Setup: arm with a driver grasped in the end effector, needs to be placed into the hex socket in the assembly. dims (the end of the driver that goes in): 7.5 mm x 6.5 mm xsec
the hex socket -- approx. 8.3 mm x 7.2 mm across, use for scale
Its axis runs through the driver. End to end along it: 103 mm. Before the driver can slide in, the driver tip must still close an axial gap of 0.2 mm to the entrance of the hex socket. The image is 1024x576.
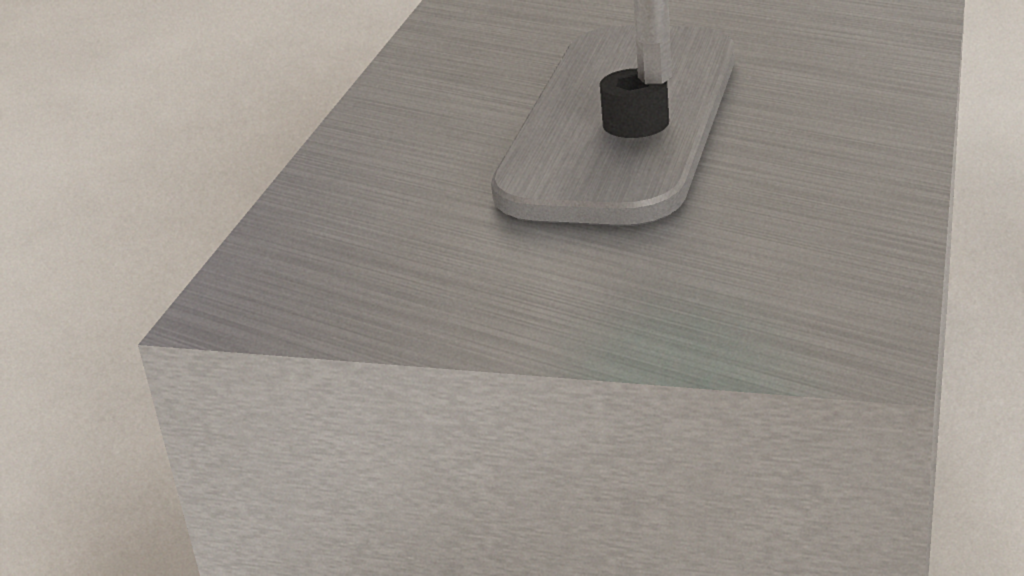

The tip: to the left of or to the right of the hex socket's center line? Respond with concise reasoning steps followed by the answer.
Tip at (655, 79), hex socket at (633, 82)
Gap along the axis ≈ 0.2 mm
Pushed straight in, it lands at (655, 79)
Its miss has a component of 21.9 px to the right
Scale that way ≈ 4.56 px/mm
Offset = 21.9 / 4.56 = 4.8 mm
Answer: right

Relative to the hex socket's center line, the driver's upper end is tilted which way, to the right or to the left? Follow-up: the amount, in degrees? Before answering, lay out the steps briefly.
Tip at (655, 79)
10 mm back along its center line: (652, 37)
If it were straight, that would be at (652, 37)
The difference has a component of 0.0 px to the right
At about 4.63 px/mm, that's 0.0 / 4.63 = 0.0 mm
Its upper end leans asin(0.0 / 10) = 0° that way
Answer: 0°
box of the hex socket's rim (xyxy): [615, 74, 650, 89]
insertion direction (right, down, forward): [0.10, 0.85, 0.52]
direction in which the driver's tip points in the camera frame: [0.10, 0.85, 0.52]
